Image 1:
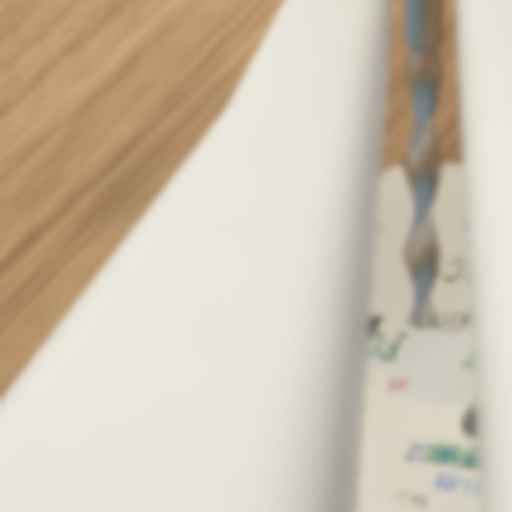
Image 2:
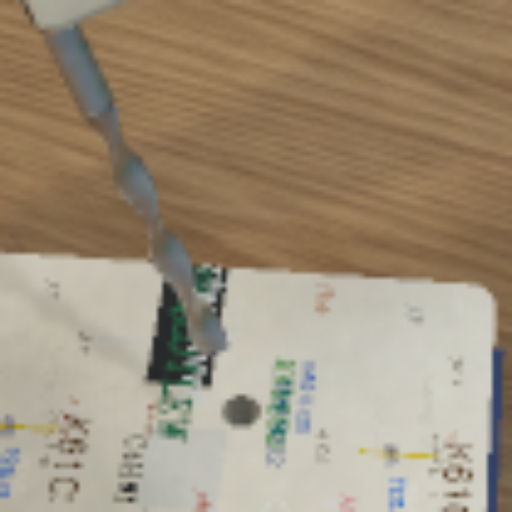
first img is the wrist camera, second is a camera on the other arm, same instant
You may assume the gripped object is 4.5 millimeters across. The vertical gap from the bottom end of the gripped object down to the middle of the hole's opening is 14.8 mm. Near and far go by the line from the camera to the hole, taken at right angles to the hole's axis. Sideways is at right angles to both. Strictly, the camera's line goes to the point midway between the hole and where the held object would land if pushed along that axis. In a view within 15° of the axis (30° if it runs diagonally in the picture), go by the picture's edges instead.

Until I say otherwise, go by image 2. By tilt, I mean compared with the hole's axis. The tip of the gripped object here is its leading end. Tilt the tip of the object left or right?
Left
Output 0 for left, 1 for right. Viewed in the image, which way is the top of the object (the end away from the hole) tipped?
0
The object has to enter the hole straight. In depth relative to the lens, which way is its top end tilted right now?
Away from the lens
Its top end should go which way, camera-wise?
Toward the camera.
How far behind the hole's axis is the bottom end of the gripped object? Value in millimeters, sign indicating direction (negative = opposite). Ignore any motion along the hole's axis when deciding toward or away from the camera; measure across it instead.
-0.8
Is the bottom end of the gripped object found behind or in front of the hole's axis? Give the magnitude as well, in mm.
In front, 0.8 mm
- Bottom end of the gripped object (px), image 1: [421, 317]
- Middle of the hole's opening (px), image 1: [479, 418]
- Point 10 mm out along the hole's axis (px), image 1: [440, 365]
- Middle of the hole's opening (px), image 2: [241, 411]
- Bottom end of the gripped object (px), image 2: [214, 350]
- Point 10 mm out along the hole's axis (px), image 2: [238, 366]
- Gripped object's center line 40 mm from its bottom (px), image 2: [81, 72]
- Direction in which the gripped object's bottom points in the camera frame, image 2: [0.35, 0.80, 0.48]
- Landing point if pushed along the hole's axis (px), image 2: [219, 417]
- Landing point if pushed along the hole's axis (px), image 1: [479, 397]
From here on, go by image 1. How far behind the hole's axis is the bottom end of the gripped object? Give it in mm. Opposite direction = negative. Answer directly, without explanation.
2.7
